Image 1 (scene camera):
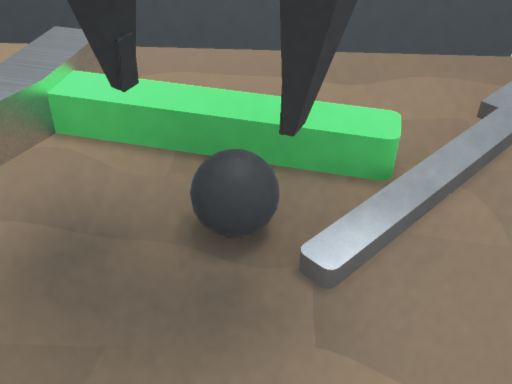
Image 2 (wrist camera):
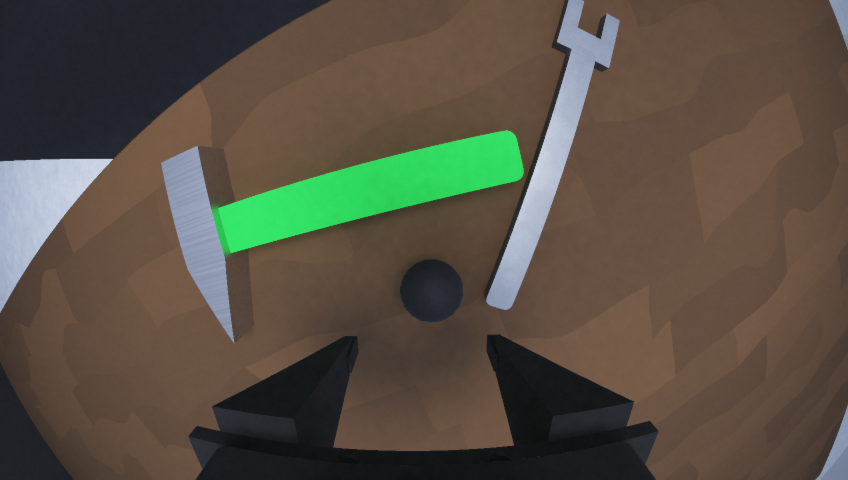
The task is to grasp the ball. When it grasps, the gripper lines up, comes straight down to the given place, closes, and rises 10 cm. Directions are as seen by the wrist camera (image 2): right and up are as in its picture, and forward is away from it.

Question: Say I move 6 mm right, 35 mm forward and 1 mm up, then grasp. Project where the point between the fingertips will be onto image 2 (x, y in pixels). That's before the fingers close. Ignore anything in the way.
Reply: (434, 323)

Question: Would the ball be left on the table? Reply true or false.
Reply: true

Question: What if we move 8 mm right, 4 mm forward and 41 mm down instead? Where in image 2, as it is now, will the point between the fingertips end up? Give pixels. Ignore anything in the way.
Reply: (439, 420)

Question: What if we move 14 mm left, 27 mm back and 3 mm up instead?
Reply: (384, 357)
